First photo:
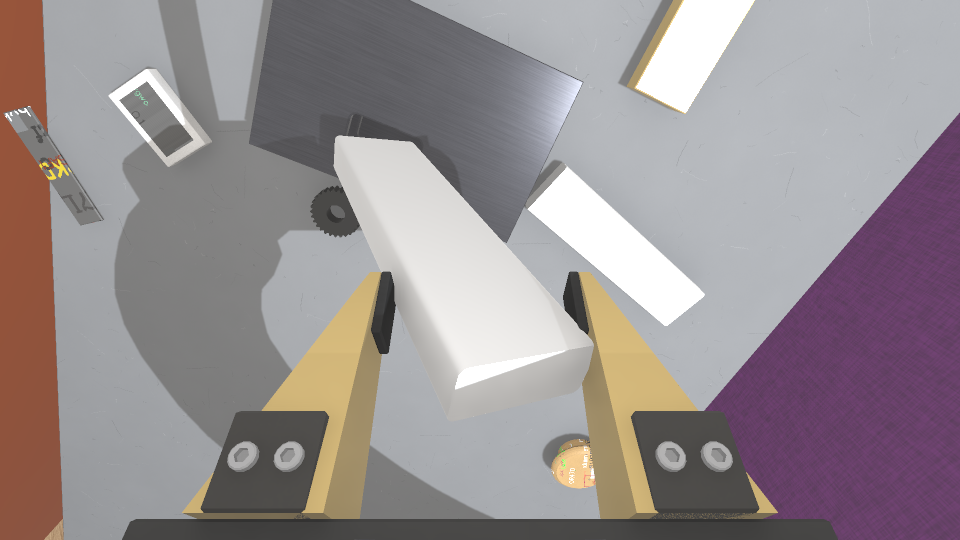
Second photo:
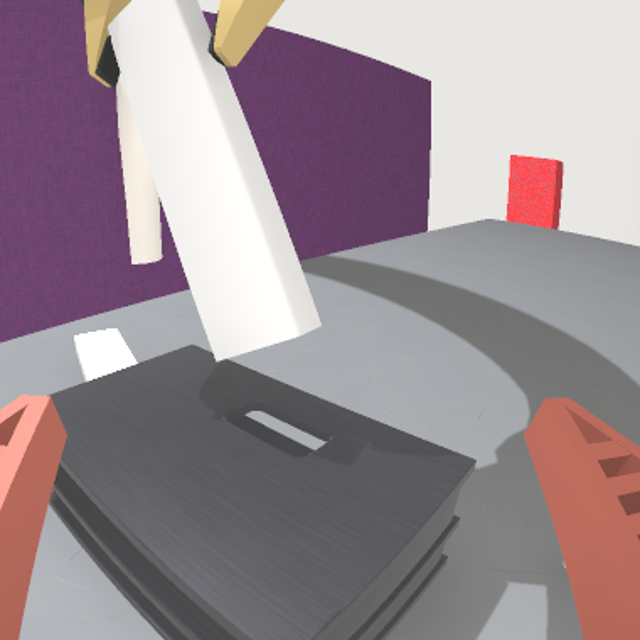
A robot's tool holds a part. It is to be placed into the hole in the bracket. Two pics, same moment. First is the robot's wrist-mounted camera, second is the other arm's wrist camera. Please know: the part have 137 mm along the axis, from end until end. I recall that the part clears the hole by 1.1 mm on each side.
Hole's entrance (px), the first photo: (382, 144)
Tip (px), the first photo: (375, 156)
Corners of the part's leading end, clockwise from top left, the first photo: (335, 135), (415, 142), (410, 174), (333, 170)
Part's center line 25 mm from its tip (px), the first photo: (389, 178)
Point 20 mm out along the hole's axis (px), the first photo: (374, 152)
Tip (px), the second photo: (267, 344)
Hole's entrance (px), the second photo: (275, 425)
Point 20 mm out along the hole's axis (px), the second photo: (275, 373)
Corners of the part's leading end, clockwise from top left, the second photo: (213, 362), (242, 350), (324, 324), (298, 336)
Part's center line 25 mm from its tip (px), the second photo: (241, 270)
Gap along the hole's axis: 30 mm
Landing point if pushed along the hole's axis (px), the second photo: (268, 424)
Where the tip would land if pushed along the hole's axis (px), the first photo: (387, 143)
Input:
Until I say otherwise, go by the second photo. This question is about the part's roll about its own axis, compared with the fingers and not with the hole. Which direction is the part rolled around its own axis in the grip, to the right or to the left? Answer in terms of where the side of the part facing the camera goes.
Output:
Left
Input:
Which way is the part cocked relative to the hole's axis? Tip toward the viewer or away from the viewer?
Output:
Toward
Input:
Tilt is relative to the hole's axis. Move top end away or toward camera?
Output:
toward
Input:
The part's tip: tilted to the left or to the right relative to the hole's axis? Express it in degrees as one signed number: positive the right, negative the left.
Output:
19
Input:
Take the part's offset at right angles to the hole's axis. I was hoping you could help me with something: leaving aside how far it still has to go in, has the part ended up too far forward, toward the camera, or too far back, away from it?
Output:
back
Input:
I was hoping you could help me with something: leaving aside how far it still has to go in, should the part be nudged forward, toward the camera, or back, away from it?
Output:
forward
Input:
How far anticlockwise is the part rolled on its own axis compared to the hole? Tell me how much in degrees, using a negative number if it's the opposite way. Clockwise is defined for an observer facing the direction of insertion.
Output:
11
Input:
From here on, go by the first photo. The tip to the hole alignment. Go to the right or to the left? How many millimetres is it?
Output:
3 mm left
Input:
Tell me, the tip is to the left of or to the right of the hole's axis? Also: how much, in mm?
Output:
3 mm right
